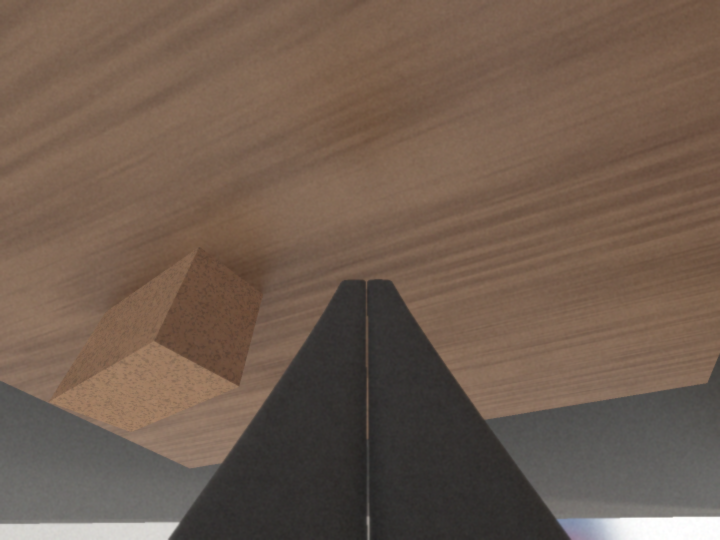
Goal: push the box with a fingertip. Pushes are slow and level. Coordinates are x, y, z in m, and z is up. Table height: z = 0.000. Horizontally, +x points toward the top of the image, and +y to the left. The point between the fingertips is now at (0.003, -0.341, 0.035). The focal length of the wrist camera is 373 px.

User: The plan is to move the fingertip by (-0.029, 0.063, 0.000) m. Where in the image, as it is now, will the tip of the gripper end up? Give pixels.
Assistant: (159, 351)

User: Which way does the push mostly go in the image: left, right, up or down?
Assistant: left

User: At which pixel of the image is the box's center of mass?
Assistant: (163, 344)

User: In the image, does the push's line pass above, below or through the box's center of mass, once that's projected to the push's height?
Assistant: Above it

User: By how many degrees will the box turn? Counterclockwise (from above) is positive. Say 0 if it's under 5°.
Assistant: 12

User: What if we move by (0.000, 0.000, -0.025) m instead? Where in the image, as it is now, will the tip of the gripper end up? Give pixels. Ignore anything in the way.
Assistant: (366, 226)

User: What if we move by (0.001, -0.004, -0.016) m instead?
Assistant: (381, 244)

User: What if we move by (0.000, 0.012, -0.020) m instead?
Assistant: (324, 237)

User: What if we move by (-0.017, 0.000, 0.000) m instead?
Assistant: (365, 329)

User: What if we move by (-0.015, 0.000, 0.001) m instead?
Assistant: (365, 329)

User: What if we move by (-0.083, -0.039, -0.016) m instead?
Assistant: (453, 392)
